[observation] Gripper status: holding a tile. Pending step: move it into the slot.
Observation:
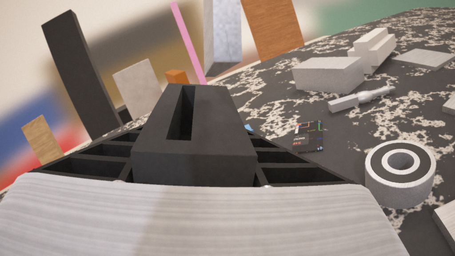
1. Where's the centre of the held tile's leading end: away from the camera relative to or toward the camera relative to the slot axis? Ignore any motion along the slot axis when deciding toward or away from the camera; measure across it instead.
Toward
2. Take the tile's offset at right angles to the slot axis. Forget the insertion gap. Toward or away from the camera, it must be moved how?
Away from the camera
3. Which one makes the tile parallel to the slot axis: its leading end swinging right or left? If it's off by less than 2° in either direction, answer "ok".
Left
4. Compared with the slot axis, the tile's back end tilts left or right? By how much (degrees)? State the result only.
Left, 5°
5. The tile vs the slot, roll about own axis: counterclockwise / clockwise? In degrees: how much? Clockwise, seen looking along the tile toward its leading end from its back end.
0°
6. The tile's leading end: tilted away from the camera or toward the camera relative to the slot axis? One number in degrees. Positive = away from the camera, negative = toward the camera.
-13
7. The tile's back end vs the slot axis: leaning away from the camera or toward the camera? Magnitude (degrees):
Away, 13°
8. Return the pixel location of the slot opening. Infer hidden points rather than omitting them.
[185, 103]
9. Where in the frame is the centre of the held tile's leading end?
[215, 72]
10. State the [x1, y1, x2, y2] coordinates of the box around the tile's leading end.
[204, 61, 242, 77]
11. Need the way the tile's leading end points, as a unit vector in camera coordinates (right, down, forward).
[0.02, 0.98, 0.17]
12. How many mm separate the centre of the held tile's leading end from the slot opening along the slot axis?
17.0 mm
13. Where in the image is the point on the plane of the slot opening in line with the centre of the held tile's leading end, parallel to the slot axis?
[211, 121]
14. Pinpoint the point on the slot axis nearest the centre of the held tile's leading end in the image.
[187, 63]
